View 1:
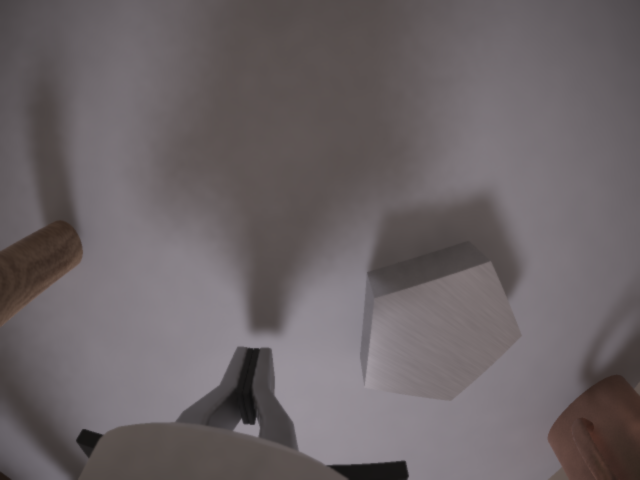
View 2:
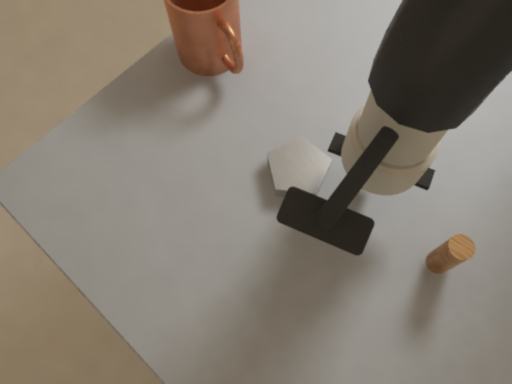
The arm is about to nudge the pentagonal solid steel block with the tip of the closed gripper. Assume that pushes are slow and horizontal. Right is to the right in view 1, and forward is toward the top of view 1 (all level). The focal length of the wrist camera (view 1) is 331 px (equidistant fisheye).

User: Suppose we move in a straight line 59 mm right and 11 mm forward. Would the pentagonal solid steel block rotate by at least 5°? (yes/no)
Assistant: no

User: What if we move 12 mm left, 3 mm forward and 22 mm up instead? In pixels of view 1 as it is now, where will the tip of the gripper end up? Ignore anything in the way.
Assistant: (213, 395)

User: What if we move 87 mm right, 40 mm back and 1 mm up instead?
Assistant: (447, 419)

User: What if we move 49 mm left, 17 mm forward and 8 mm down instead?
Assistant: (145, 312)
